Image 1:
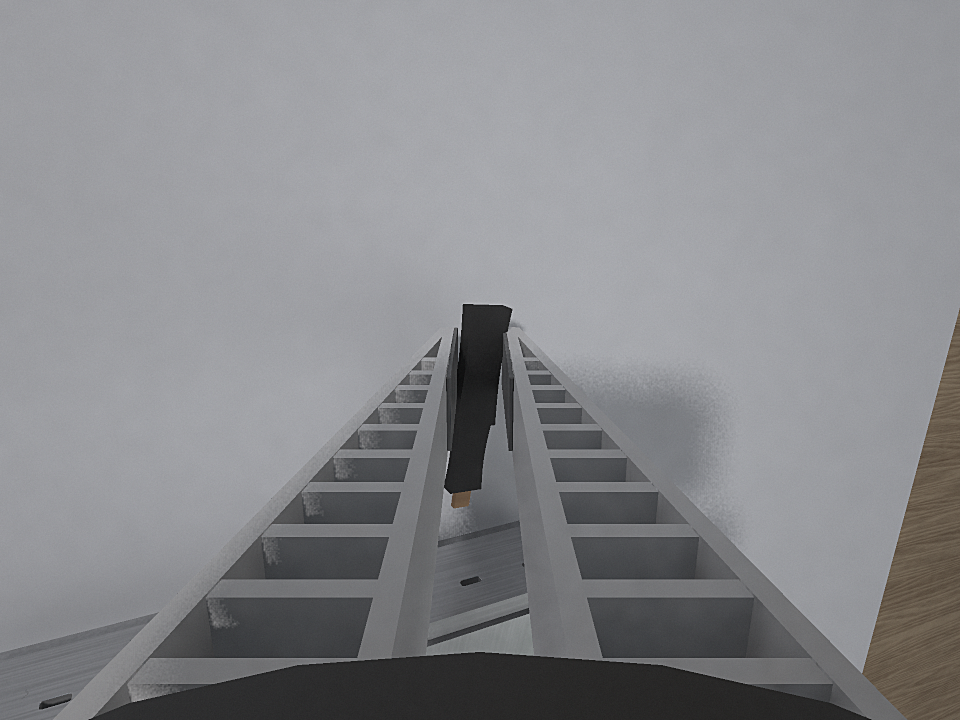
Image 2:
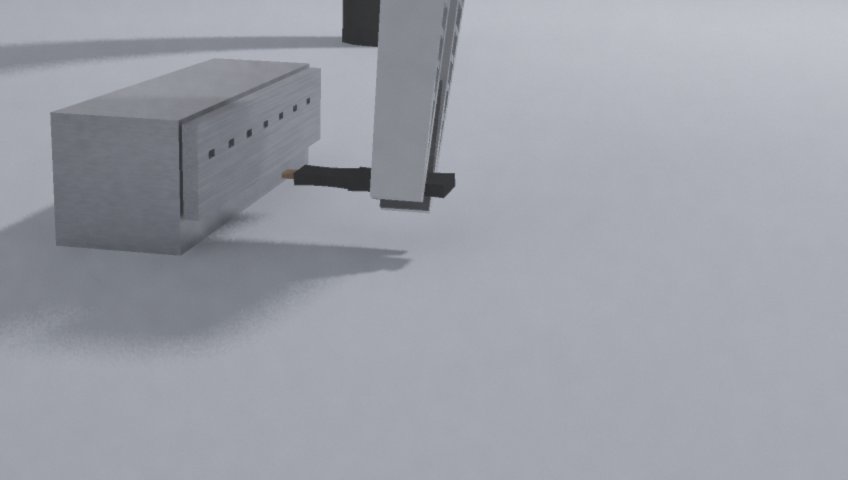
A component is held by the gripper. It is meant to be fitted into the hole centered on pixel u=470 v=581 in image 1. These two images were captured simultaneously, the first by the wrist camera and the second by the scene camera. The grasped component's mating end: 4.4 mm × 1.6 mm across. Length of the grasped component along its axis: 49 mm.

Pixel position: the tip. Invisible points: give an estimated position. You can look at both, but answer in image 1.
[459, 505]
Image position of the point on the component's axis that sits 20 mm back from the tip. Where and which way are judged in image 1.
[470, 428]
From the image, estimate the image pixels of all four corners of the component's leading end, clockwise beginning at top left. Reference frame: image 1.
[450, 505], [466, 502], [469, 506], [453, 508]
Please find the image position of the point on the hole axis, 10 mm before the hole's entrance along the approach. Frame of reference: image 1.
[470, 544]
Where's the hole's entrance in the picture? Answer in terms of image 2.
[231, 143]
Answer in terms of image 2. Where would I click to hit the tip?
[284, 173]
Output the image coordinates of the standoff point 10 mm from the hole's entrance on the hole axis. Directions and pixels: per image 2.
[265, 145]
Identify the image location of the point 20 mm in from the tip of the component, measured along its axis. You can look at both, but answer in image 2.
[350, 178]
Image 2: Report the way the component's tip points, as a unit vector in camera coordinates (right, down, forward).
[-0.95, -0.08, 0.30]
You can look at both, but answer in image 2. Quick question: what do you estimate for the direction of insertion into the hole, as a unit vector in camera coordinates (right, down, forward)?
[-0.98, -0.08, 0.16]
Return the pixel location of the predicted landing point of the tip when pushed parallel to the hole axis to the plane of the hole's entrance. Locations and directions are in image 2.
[230, 169]
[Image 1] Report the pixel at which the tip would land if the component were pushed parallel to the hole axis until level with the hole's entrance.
[460, 562]
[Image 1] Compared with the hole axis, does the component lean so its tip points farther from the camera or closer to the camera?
Closer
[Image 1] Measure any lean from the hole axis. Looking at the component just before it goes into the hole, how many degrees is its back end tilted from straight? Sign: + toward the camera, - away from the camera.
-2°
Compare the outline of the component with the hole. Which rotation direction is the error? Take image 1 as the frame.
Counterclockwise
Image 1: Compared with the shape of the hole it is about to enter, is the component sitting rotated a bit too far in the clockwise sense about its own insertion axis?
No
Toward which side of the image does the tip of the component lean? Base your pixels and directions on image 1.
Left
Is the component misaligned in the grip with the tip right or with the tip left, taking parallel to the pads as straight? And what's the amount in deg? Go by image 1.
8° left
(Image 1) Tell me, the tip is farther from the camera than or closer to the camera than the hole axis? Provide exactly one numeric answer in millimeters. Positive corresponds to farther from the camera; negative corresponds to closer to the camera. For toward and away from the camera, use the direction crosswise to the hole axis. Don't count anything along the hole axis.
7.3
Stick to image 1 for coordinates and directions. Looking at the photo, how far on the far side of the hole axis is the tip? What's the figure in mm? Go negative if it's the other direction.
7.3
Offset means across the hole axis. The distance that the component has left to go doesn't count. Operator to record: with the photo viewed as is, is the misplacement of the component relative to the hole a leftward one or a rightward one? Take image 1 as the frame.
Leftward
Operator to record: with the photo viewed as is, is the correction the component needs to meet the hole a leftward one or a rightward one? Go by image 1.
Rightward
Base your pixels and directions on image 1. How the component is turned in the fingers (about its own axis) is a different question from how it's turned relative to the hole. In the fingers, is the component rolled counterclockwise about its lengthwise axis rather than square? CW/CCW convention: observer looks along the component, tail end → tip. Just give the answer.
Yes
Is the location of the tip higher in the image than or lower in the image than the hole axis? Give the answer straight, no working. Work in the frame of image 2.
Lower
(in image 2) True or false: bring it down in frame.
False
